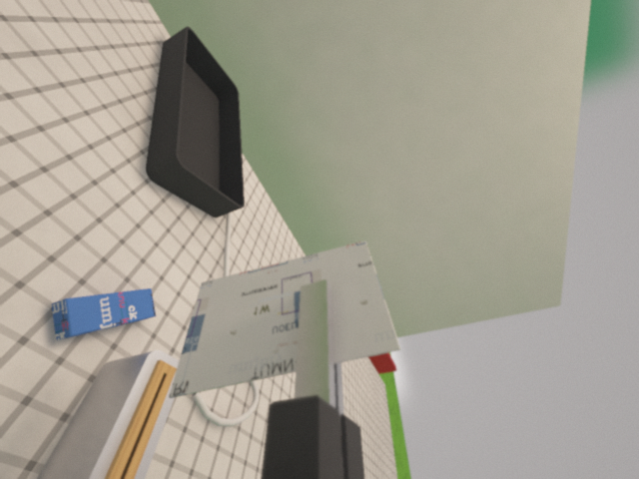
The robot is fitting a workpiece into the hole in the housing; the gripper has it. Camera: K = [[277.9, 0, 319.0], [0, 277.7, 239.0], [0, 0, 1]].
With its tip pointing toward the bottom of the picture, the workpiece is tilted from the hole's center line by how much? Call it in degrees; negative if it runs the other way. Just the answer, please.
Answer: +1

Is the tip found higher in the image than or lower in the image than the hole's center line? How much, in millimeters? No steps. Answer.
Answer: Higher, 38.5 mm

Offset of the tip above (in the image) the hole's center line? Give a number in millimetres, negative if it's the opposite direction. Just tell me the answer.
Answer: +38.5

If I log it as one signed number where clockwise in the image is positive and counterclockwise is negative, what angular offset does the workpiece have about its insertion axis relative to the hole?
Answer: -2°

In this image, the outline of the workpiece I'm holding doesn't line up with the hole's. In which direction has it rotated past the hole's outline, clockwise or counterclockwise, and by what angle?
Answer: Counterclockwise, 2°.

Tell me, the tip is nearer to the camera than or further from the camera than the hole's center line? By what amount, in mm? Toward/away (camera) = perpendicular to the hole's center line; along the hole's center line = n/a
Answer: Nearer, 17.7 mm

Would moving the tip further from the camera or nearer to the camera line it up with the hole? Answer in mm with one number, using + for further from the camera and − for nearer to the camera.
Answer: +17.7

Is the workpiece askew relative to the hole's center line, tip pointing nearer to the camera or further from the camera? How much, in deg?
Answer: Nearer, 11°
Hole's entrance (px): (142, 431)
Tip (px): (187, 331)
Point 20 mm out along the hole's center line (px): (172, 426)
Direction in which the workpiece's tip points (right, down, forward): [-0.96, 0.25, 0.11]
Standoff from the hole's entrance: 47.1 mm
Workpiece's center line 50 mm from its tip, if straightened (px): (287, 305)
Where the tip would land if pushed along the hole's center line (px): (112, 350)
